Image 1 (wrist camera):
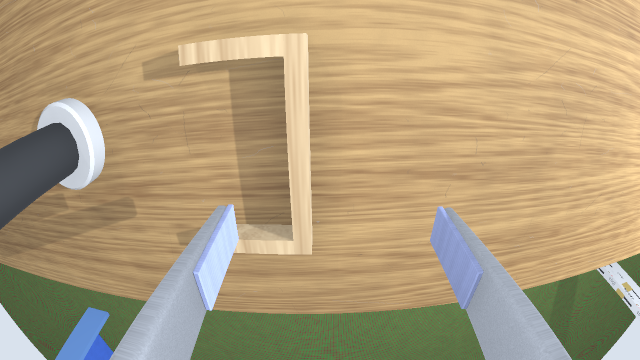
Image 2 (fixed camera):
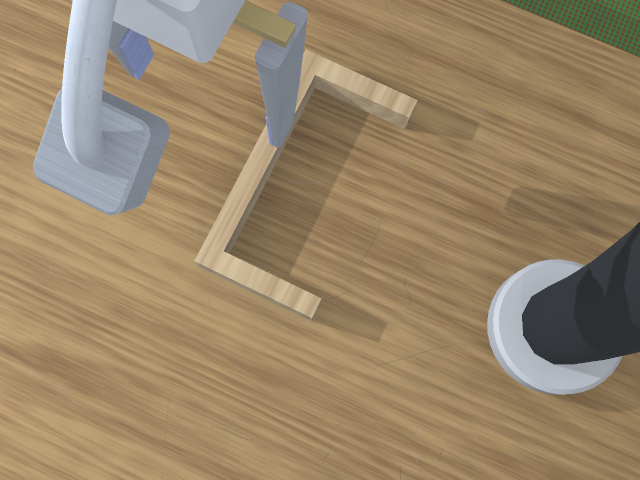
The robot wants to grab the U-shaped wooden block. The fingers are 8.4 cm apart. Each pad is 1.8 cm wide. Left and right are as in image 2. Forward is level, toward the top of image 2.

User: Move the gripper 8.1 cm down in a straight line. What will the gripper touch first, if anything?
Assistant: Nothing
